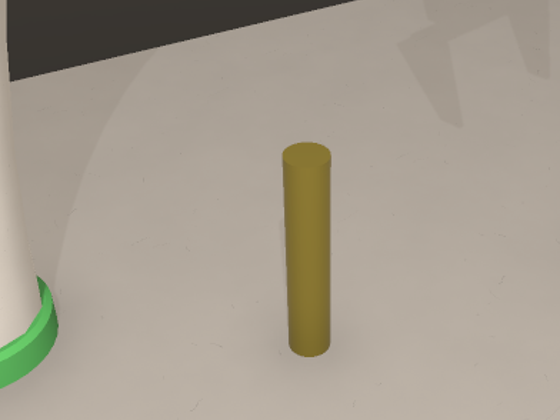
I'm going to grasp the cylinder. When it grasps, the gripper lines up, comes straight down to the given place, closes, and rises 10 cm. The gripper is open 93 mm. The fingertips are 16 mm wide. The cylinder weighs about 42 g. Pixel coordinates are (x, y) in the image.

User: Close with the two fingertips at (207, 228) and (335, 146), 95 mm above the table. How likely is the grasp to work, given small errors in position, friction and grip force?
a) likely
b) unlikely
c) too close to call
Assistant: b
